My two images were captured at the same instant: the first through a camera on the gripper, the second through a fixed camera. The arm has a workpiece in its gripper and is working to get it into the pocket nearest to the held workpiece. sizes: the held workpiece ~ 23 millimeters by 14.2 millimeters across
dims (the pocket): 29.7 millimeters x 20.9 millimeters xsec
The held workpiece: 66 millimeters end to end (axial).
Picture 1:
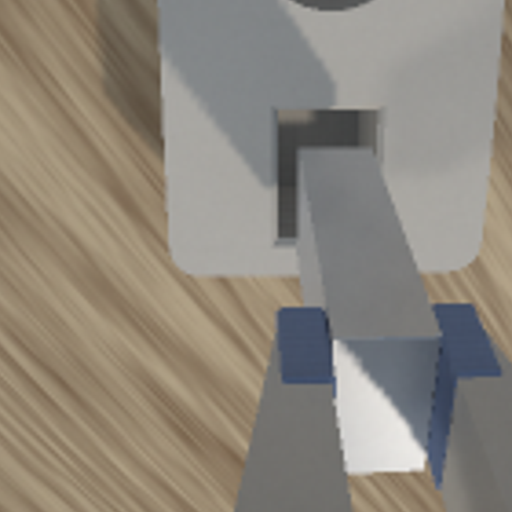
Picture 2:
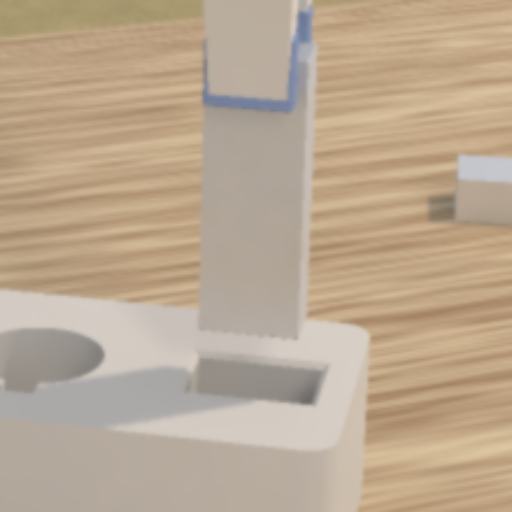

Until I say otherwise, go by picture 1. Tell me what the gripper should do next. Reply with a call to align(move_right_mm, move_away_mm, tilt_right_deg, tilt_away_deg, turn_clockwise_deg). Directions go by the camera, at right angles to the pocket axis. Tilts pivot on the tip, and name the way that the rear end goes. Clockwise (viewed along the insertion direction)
align(0.0, 0.7, 0, 0, 0)

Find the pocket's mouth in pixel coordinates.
[327, 177]

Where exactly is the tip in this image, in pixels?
[333, 202]

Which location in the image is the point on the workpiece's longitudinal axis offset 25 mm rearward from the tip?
[347, 262]

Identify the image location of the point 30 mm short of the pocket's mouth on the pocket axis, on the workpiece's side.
[343, 242]

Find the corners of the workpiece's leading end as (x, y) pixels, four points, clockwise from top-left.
[298, 148], [371, 147], [366, 252], [296, 254]

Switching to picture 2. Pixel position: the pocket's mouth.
[254, 377]

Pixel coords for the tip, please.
[252, 322]

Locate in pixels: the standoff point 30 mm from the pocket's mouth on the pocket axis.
[258, 257]

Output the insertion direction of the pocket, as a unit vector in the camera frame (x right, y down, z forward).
[-0.02, 0.95, 0.31]

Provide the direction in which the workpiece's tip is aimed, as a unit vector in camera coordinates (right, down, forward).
[-0.02, 0.95, 0.32]

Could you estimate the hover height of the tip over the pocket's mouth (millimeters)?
13.8

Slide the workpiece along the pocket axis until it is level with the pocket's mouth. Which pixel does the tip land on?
[251, 377]

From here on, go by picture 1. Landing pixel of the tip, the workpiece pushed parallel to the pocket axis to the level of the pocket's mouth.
[326, 174]
